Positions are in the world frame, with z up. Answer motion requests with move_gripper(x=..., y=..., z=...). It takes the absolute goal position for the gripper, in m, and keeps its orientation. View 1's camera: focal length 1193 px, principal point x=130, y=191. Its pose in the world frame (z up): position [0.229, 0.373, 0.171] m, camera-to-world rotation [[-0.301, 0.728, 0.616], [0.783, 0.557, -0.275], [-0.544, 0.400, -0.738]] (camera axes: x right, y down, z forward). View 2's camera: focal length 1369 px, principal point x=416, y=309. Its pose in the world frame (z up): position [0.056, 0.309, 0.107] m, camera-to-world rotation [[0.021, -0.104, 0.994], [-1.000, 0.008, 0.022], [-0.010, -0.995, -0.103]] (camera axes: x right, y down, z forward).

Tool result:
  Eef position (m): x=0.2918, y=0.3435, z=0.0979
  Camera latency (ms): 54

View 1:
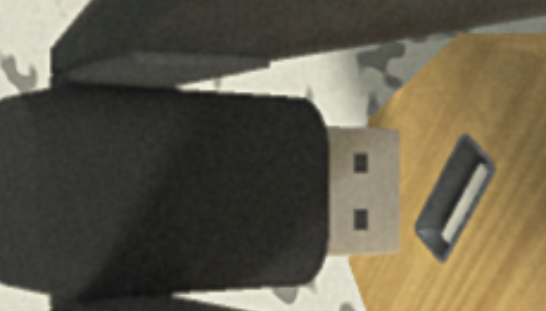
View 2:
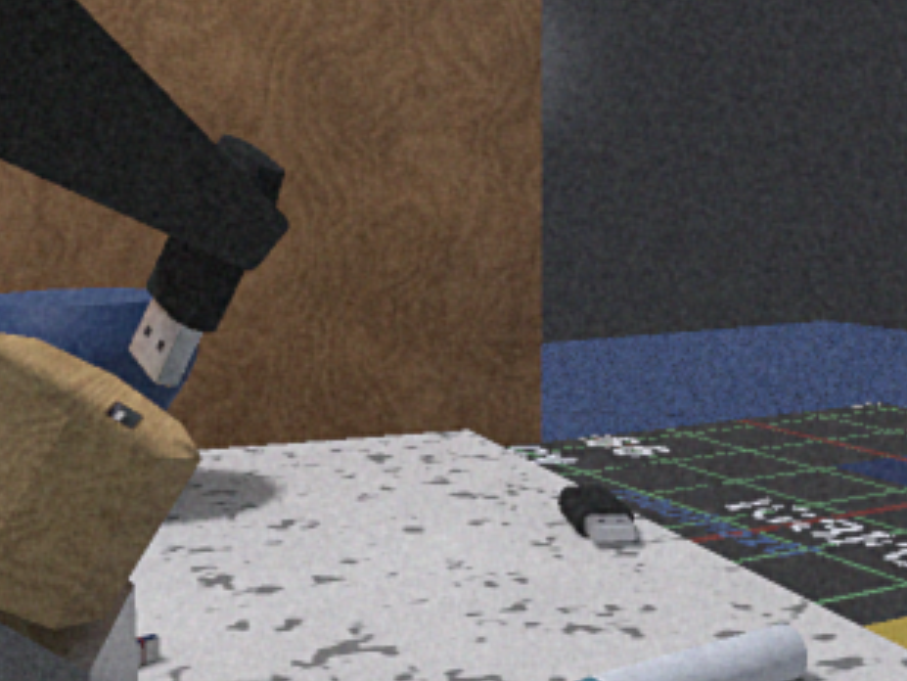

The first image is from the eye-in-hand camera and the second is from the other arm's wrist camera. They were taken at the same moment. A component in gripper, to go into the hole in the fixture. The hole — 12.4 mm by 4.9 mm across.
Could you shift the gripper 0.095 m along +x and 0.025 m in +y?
move_gripper(x=0.3868, y=0.3685, z=0.0979)
